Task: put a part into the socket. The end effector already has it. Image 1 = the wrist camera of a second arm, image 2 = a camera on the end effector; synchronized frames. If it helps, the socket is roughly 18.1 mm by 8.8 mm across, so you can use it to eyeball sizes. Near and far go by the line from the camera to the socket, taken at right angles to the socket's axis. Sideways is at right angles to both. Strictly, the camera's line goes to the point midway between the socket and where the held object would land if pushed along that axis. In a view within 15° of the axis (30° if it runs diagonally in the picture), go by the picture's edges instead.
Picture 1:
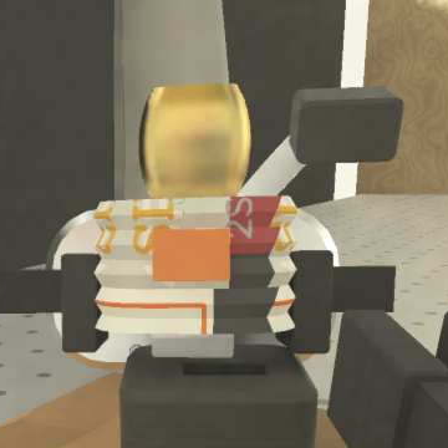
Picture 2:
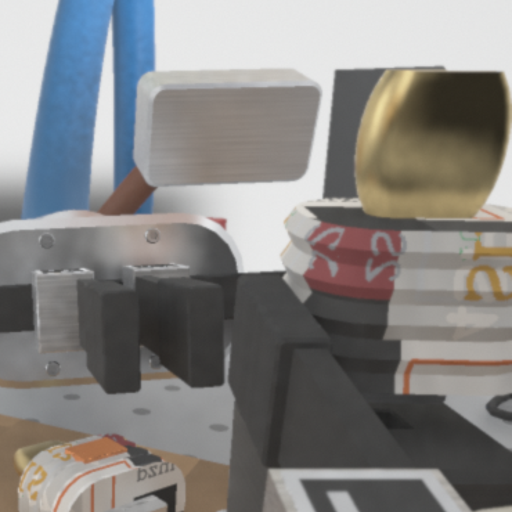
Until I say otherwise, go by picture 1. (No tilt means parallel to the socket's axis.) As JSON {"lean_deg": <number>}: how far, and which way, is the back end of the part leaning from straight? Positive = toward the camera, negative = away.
{"lean_deg": -6}

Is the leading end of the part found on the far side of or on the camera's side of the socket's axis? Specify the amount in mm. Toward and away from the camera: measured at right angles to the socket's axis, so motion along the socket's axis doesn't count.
2.5 mm to the camera's side

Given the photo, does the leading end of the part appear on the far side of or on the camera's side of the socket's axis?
camera's side

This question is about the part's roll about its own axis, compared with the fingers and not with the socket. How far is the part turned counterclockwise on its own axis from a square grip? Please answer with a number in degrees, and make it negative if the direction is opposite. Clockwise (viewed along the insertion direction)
-3

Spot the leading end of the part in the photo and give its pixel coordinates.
x=192, y=354

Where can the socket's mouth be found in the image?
x=223, y=368

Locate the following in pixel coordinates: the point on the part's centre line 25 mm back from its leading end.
x=193, y=240

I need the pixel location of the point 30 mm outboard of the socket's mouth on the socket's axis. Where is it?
x=226, y=234

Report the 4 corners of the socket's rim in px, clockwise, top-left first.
x=183, y=363, x=262, y=363, x=267, y=374, x=183, y=374

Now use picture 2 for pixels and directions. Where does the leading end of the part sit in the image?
x=386, y=393

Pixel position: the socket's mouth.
x=350, y=418

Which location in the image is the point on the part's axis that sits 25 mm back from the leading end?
x=409, y=262

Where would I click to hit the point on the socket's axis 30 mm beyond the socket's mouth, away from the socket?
x=369, y=255

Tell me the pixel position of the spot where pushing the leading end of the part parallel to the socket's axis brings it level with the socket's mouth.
x=383, y=413

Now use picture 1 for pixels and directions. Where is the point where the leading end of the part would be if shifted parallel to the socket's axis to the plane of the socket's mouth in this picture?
x=192, y=371

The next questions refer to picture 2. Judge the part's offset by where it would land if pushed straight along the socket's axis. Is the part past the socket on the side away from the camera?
Yes

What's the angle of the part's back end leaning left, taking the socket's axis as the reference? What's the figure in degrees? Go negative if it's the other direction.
-2

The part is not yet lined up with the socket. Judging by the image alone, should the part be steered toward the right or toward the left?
Toward the left
